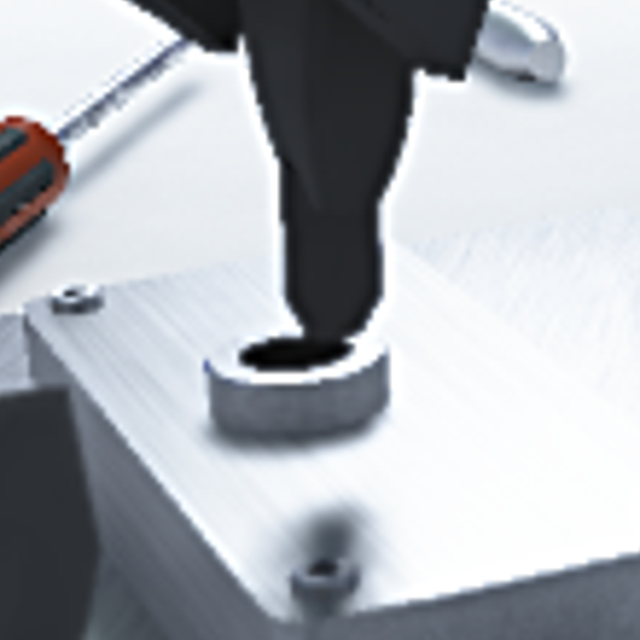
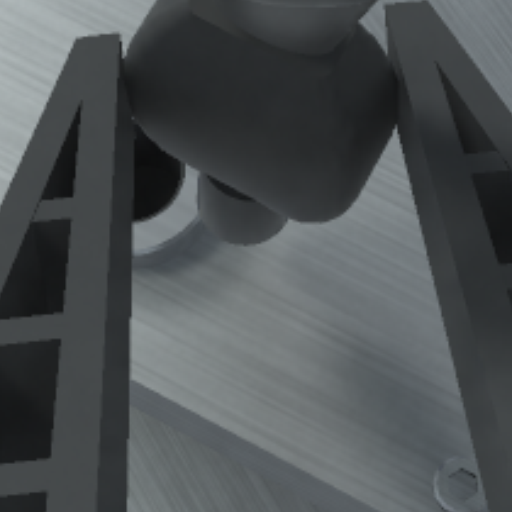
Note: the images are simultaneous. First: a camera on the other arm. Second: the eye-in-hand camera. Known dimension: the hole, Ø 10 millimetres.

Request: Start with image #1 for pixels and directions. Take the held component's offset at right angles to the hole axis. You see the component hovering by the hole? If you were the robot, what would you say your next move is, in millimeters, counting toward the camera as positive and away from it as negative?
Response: -13 mm
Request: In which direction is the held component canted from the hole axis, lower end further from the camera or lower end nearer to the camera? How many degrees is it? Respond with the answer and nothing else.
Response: 4° further
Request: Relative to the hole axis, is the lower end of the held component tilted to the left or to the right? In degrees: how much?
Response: 4° left
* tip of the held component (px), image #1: (333, 327)
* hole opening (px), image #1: (296, 353)
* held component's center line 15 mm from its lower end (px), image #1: (330, 167)
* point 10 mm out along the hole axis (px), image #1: (286, 250)
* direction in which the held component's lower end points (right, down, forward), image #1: [-0.02, 0.90, 0.43]
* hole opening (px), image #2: (129, 170)
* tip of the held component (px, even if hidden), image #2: (243, 209)
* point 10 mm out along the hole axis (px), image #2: (117, 134)
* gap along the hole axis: 6 mm
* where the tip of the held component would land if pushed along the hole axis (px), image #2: (246, 230)
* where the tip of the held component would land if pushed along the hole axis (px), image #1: (340, 395)
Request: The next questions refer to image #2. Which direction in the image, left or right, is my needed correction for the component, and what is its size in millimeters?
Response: Left, 10 mm
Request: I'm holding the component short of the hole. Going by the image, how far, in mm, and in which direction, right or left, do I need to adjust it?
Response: 10 mm, left
